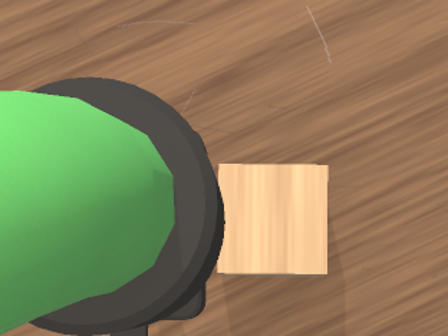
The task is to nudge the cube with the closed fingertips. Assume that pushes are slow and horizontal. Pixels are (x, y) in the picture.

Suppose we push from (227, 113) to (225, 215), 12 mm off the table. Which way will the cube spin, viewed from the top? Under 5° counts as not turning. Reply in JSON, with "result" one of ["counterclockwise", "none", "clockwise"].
{"result": "counterclockwise"}
